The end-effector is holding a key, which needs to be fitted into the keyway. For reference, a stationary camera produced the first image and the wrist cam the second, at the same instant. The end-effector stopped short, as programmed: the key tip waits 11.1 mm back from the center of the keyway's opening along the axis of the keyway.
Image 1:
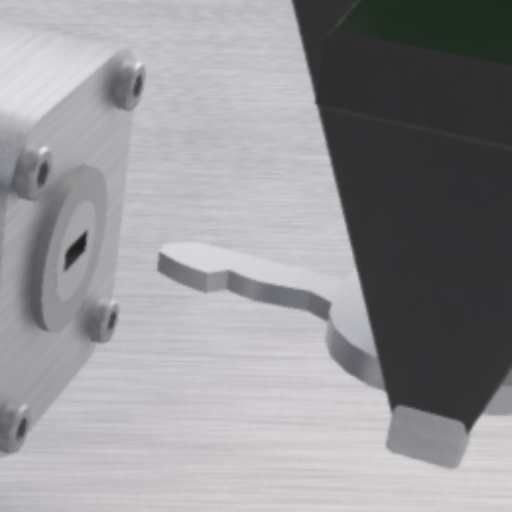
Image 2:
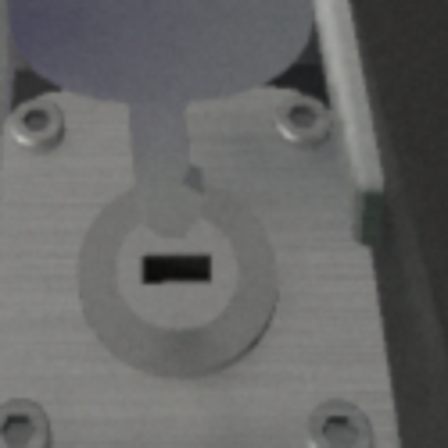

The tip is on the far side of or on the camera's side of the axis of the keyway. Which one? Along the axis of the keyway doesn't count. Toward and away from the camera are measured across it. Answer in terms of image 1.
camera's side
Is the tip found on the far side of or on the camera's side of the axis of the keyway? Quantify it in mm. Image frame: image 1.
camera's side, 1.0 mm
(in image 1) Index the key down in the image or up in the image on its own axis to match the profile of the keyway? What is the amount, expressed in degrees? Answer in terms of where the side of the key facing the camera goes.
up, 1.6°
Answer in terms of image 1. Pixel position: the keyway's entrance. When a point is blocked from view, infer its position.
(75, 250)
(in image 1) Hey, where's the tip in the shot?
(161, 257)
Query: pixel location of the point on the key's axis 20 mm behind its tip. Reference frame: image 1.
(319, 298)
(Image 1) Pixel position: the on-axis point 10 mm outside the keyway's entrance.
(150, 270)
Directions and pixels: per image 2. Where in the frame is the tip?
(172, 225)
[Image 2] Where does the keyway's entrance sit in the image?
(176, 269)
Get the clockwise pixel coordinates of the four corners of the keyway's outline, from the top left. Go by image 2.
(141, 255), (210, 255), (212, 283), (142, 283)
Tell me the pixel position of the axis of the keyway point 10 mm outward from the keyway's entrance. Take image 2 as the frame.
(172, 213)
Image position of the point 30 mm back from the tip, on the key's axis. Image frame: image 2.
(161, 29)
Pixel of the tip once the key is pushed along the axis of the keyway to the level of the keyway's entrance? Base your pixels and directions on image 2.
(177, 288)
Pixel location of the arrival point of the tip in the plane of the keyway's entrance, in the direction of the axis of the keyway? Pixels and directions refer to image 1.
(76, 236)
